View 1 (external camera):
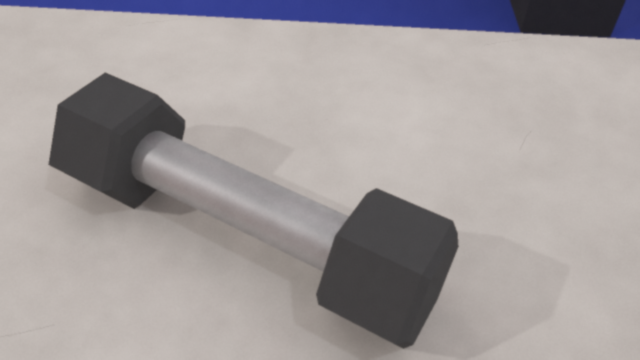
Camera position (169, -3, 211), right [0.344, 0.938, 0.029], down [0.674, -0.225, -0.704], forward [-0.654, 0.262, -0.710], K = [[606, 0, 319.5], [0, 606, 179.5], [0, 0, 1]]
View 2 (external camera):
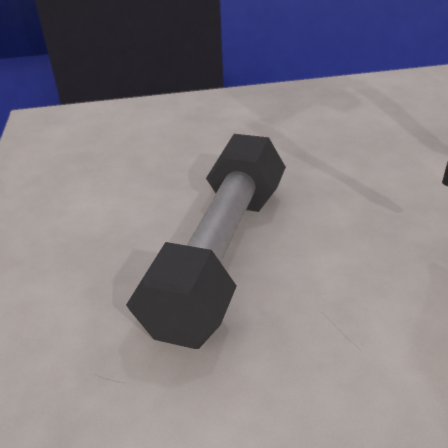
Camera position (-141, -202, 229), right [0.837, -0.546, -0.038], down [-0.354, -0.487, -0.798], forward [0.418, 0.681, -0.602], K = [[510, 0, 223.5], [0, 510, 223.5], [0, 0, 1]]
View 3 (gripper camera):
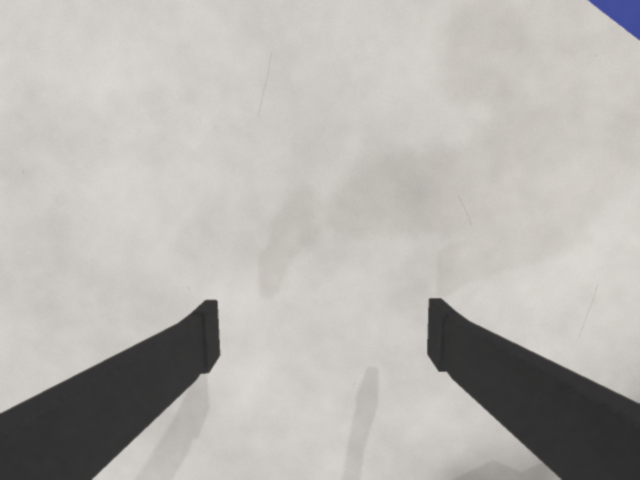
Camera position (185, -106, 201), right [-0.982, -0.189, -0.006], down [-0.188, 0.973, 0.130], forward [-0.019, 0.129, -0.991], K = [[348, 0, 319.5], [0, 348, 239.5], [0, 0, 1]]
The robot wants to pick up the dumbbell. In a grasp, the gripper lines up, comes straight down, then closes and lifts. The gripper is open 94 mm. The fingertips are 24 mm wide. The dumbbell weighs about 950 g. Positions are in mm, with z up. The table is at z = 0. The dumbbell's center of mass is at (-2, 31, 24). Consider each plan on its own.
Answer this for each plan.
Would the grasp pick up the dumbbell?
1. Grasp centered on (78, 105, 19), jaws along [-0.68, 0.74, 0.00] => No.
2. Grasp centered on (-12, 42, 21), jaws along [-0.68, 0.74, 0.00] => Yes.
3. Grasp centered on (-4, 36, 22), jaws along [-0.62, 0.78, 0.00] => Yes.
